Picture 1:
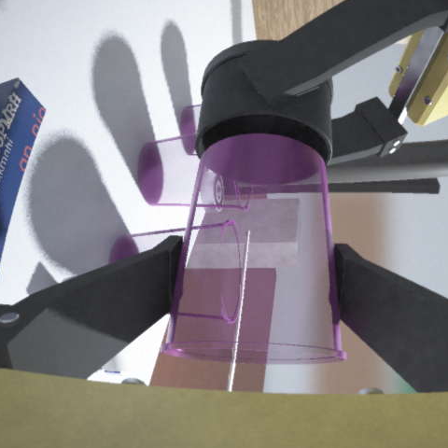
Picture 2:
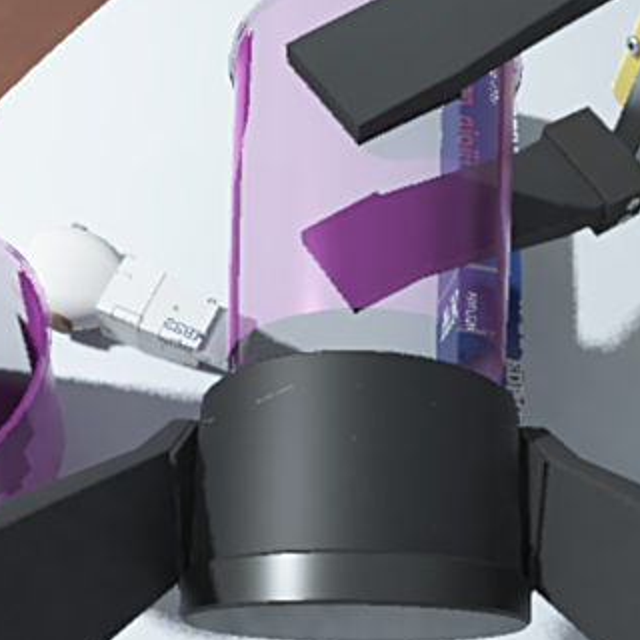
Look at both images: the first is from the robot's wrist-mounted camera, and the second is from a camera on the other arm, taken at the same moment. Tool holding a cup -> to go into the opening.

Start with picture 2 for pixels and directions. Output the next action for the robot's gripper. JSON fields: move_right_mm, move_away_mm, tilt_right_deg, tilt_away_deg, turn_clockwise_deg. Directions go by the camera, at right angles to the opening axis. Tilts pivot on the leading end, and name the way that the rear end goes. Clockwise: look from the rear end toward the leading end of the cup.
{"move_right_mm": -0.9, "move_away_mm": 0.0, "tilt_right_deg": 0, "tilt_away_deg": 0, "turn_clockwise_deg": 0}
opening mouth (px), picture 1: [263, 153]
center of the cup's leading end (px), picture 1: [262, 169]
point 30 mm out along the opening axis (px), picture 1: [259, 222]
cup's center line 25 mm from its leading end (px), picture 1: [259, 229]
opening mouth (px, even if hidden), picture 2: [359, 413]
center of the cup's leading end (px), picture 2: [365, 370]
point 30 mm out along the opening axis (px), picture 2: [363, 262]
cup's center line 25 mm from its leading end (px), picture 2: [369, 248]
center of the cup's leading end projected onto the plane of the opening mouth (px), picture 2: [364, 413]
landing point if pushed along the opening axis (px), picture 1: [263, 152]
